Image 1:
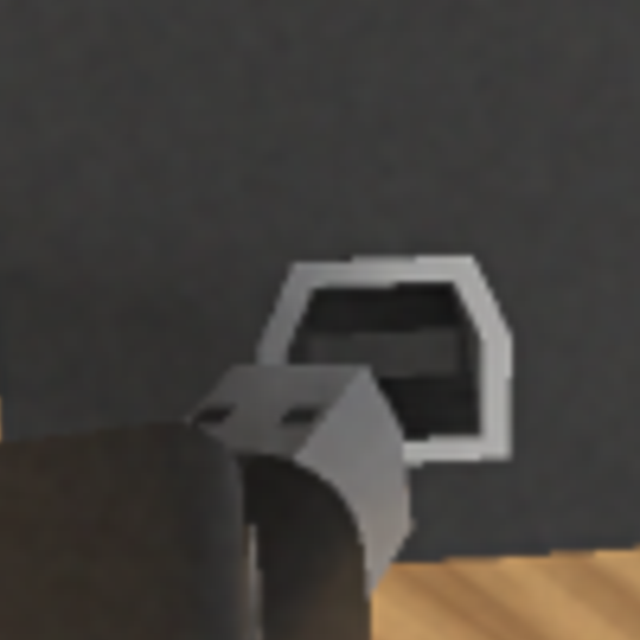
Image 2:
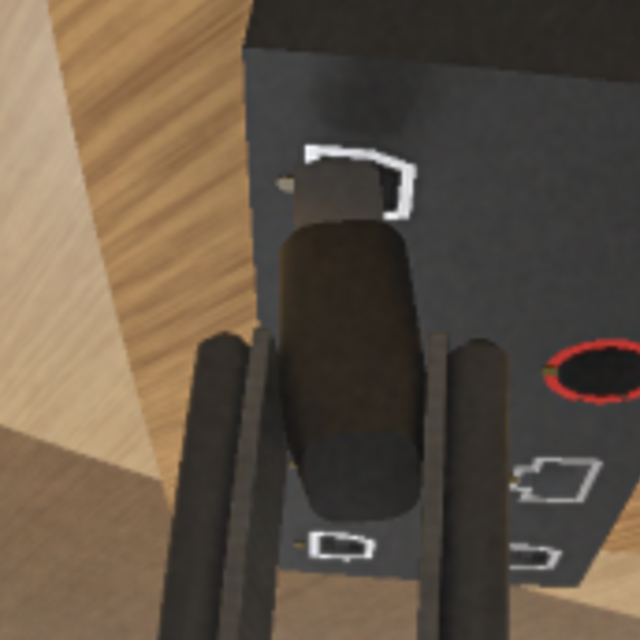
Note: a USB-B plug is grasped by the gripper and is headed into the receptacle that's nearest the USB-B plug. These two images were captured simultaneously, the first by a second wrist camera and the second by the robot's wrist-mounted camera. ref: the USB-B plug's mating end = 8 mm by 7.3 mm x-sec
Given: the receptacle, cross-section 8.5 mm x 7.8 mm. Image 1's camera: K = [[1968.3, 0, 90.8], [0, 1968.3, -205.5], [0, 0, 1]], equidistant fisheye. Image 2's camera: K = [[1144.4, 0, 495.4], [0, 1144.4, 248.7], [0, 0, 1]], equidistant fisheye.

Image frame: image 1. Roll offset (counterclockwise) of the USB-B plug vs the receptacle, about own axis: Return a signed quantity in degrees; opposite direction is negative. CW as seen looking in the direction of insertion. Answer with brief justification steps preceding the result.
Across its tip, its midline runs from [220, 444] to [404, 444]
Matched to the receptacle, that would run from [219, 434] to [405, 453]
So it's rolled about 6° counterclockwise
Answer: +6

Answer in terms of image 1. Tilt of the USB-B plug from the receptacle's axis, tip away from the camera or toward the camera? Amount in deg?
Away, 8°

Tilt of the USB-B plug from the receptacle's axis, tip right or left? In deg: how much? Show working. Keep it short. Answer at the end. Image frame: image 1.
Tip at [311, 444]
10 mm back along its center line: [230, 549]
If it were straight, that would be at [313, 581]
The difference has a component of 81.2 px left
At about 27.28 px/mm, that's 81.2 / 27.28 = 3.0 mm
Its rear end leans asin(3.0 / 10) = 17° that way, so its tip points right
Answer: Right, 17°

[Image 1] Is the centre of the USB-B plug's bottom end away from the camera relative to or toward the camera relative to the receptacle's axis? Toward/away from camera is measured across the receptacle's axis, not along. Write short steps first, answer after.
Image 1: tip at [311, 444], receptacle at [385, 364]
Image 2: tip at [338, 195], receptacle at [359, 187]
Let g be the gap along the axis, d the offset away from image 1's camera, and s the offset to the right in image 1
s ≈ -3.3 mm
In image 1 it looks 3.0 mm out along the axis: 0.48 g + 0.88 d + 0.04 s = 3.0
In image 2 it looks 0.9 mm out along the axis: 0.77 g + 0.04 d + 0.63 s = 0.9
Solving: g = 3.8 mm, d = 1.5 mm
Answer: Away
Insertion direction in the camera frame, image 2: [0.00, -0.80, 0.60]
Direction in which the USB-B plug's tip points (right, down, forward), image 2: [-0.15, -0.59, 0.79]
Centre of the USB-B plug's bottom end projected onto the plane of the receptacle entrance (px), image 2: [342, 163]
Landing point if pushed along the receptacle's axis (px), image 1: [310, 400]

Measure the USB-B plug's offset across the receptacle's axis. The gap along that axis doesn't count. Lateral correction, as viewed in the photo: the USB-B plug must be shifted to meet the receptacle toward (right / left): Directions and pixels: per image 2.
Right

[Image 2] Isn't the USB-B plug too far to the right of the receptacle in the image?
No
